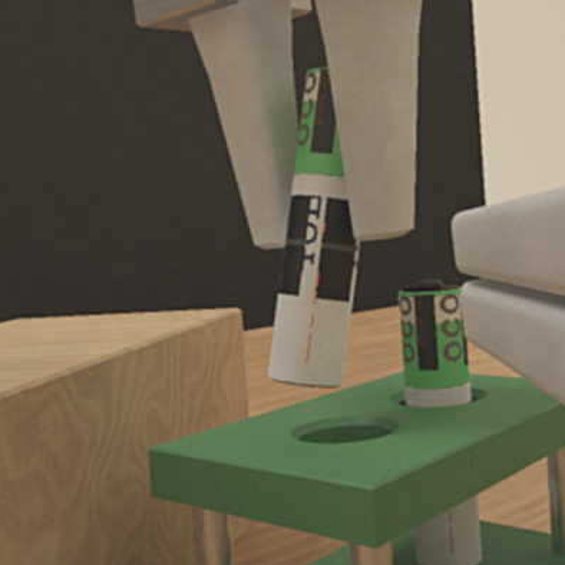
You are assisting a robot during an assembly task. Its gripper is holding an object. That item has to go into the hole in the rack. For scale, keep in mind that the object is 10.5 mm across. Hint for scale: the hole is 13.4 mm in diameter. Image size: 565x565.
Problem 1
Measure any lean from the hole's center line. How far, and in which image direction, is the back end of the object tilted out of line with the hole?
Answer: 11° to the right

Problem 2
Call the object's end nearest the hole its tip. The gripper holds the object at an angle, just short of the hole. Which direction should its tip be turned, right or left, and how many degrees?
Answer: Right, 11 degrees

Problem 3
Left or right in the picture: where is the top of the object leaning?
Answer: Right

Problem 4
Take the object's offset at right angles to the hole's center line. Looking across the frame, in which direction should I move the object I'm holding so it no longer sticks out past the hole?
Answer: To the right.

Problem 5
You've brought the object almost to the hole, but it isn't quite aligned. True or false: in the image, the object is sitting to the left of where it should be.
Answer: True

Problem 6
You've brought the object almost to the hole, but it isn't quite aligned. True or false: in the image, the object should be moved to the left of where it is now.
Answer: False

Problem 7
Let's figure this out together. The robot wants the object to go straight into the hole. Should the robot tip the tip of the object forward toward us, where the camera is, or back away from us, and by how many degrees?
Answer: Back away from us, 4 degrees.
